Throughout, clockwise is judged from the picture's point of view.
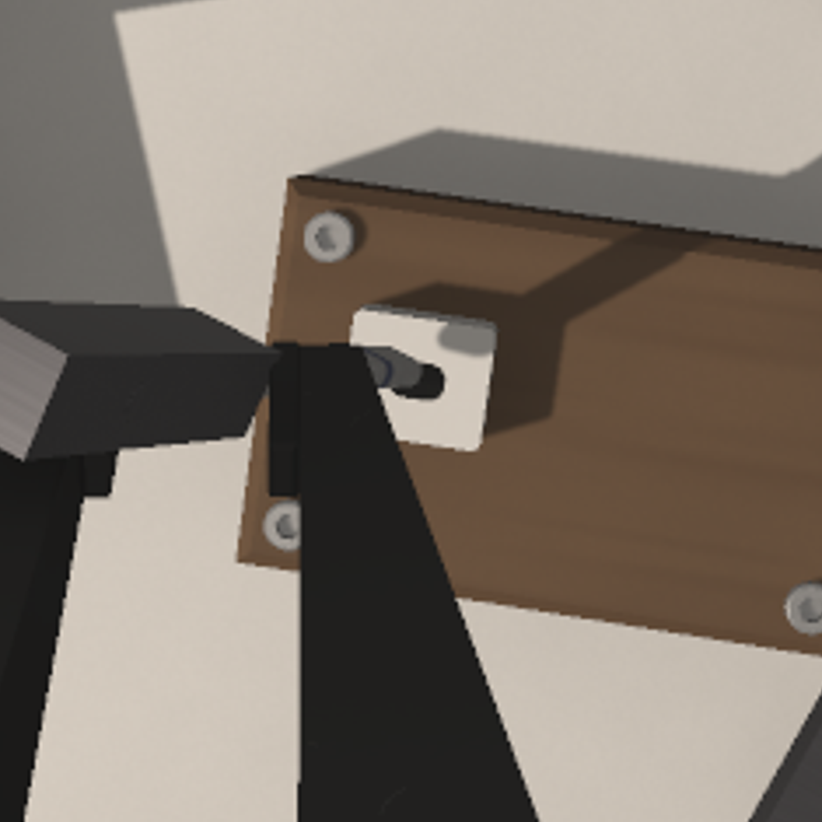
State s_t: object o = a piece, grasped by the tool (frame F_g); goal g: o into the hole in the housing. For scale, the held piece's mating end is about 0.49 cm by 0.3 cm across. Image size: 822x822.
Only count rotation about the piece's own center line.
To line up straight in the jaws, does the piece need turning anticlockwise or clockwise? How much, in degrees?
26° anticlockwise
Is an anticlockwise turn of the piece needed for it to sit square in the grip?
yes
